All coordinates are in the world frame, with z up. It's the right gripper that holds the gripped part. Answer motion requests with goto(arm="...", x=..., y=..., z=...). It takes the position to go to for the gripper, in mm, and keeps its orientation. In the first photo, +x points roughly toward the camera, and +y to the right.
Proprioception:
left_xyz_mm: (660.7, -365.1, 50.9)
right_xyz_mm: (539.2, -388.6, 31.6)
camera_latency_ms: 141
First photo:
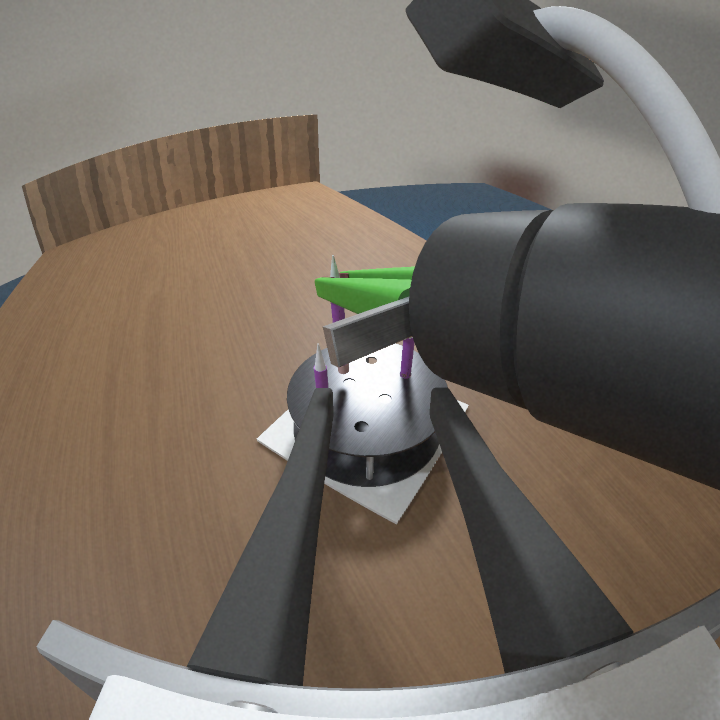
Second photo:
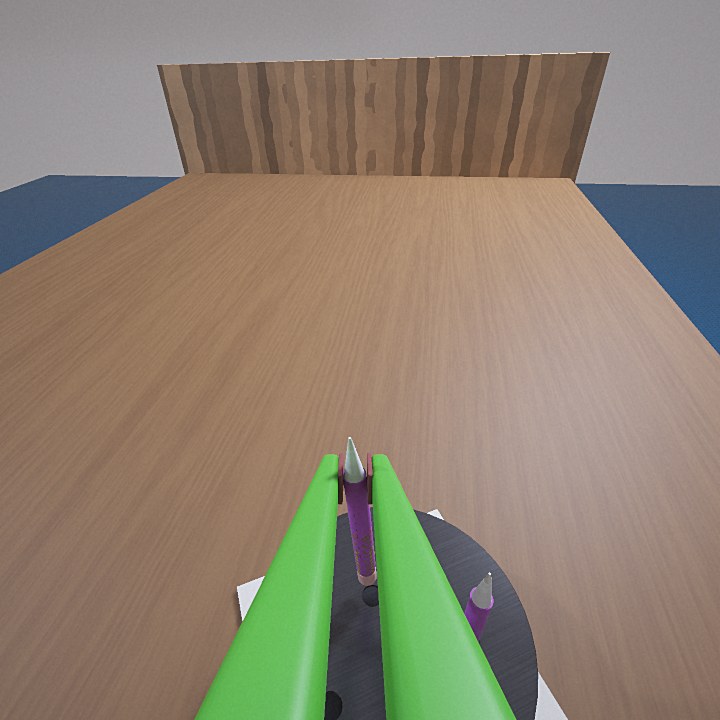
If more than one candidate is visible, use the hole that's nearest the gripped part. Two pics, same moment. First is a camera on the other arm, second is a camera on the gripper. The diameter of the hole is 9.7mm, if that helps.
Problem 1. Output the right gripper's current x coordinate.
539.2 mm
